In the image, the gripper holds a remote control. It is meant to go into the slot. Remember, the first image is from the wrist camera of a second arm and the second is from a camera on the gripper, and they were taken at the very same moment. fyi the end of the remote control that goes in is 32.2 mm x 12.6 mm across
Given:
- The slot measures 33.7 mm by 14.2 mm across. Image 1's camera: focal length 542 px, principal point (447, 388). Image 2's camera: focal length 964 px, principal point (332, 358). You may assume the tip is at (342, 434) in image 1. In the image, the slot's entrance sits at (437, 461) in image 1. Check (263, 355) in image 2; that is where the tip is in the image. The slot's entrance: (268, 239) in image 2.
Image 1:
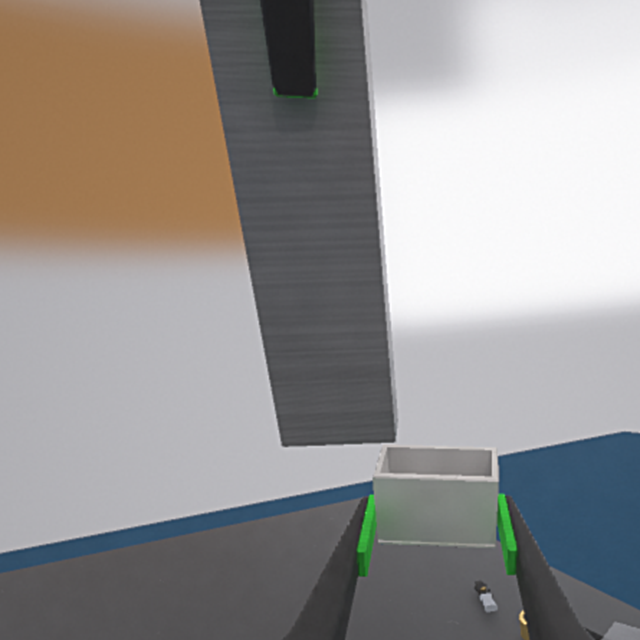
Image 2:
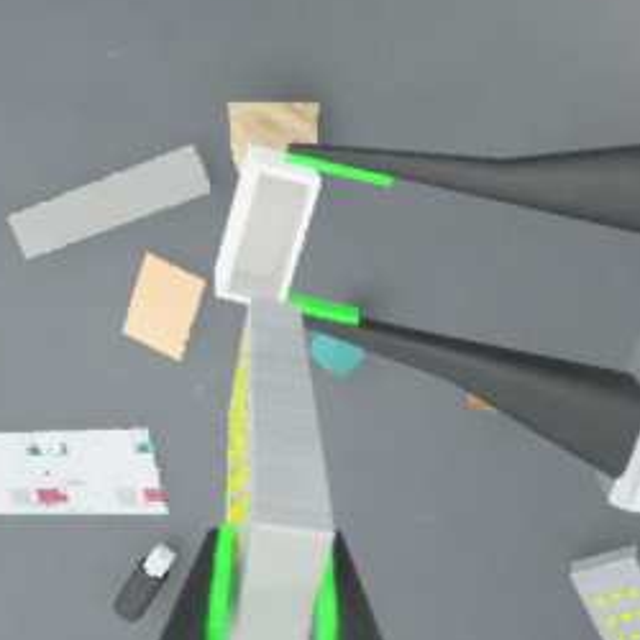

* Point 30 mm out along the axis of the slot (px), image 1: (436, 374)
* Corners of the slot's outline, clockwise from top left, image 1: (387, 446), (491, 450), (492, 476), (379, 473)
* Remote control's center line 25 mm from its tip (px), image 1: (332, 355)
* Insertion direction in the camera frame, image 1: [0.00, 0.89, 0.46]
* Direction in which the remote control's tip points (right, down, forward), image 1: [0.03, 0.90, 0.43]
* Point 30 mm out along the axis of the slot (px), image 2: (275, 273)
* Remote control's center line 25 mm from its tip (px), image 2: (265, 396)
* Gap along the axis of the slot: 0.0124 m
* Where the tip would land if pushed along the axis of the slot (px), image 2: (261, 338)
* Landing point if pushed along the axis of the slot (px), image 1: (346, 469)

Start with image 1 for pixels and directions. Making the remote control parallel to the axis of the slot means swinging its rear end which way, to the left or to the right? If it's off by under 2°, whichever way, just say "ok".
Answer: ok

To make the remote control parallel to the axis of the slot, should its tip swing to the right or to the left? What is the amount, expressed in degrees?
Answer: 1.0° left

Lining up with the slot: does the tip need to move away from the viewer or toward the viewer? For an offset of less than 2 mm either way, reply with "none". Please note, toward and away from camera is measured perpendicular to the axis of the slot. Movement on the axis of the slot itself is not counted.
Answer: none

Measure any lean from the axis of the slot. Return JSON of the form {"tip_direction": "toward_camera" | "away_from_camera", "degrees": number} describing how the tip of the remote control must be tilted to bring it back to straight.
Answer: {"tip_direction": "away_from_camera", "degrees": 1.8}

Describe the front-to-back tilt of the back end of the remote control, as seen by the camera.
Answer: Leaning away from the camera

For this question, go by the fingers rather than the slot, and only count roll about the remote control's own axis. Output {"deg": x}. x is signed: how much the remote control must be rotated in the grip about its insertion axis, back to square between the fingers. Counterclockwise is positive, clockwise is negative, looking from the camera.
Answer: {"deg": 9.3}

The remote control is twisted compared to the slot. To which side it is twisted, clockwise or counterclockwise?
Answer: Counterclockwise

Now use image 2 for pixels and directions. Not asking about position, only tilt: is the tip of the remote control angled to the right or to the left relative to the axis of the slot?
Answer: Right

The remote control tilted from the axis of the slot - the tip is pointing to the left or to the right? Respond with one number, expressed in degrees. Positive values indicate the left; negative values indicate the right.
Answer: -2.0
